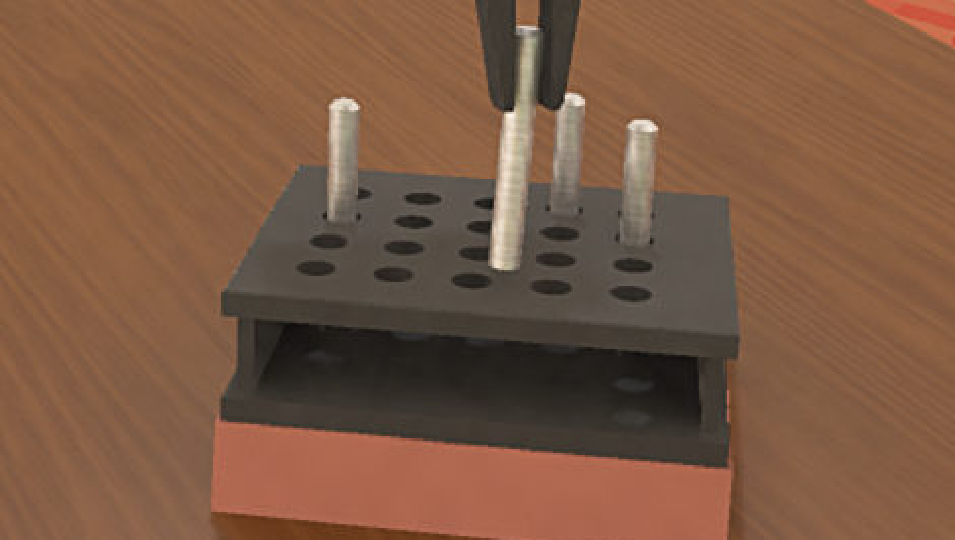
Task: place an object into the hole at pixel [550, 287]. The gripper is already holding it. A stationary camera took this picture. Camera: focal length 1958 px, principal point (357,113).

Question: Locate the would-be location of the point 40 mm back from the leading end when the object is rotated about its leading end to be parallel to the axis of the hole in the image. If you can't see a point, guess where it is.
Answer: (514,48)
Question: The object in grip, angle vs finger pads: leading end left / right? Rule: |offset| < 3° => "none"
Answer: Left
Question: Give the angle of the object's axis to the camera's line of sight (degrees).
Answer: 75°
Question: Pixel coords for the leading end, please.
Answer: (503,270)
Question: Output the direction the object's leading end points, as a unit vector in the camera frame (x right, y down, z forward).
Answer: [-0.08, 0.98, 0.19]
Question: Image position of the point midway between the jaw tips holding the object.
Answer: (526,107)
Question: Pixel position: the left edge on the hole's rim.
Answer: (529,286)
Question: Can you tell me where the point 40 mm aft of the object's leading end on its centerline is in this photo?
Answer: (526,44)
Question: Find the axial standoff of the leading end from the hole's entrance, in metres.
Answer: 0.003 m
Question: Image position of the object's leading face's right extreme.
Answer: (514,271)
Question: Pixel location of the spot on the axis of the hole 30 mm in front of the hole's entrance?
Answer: (560,123)
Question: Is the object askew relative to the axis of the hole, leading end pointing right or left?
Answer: Left
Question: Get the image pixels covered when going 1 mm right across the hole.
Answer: 5.8
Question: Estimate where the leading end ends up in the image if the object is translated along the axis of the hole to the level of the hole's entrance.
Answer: (502,286)
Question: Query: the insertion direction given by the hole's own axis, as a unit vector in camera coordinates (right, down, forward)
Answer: [-0.03, 0.96, 0.29]
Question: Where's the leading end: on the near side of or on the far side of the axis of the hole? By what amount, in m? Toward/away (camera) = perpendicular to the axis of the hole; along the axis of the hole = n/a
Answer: Near side, 0.001 m
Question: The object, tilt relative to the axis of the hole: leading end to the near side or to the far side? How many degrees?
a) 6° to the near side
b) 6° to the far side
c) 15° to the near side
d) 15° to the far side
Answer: a
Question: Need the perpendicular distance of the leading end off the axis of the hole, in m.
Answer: 0.008 m
